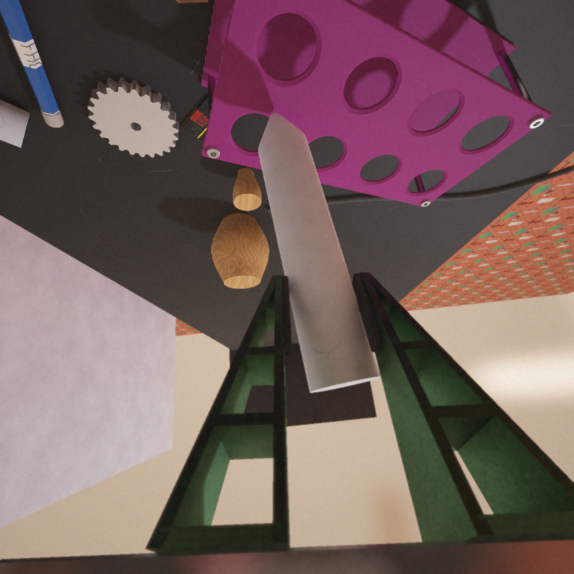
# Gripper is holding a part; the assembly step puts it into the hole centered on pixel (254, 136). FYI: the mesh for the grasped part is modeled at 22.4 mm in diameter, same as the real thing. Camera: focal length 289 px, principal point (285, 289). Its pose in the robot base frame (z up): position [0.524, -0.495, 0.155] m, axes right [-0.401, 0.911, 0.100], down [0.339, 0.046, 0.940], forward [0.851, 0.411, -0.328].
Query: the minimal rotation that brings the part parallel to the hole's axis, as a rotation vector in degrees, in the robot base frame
[3, 6, 0]

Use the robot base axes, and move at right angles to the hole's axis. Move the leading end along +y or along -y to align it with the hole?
-y

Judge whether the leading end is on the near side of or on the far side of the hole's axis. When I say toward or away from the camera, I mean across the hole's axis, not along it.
near side

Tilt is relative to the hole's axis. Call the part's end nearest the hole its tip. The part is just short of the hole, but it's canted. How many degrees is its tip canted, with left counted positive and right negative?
+5.3°

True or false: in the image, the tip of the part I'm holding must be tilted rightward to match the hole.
True

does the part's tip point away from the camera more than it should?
yes

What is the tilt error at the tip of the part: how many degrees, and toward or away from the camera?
3.7° away from the camera

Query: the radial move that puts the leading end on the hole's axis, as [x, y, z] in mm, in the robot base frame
[16.1, -4.7, 0.0]

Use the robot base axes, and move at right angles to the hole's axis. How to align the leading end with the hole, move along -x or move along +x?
+x
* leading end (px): (275, 118)
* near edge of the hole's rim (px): (251, 115)
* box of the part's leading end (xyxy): [269, 113, 280, 124]
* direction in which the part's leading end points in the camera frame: [-0.19, -0.90, 0.38]
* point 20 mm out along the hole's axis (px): (257, 166)
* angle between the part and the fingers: 26.0°
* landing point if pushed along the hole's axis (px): (274, 112)
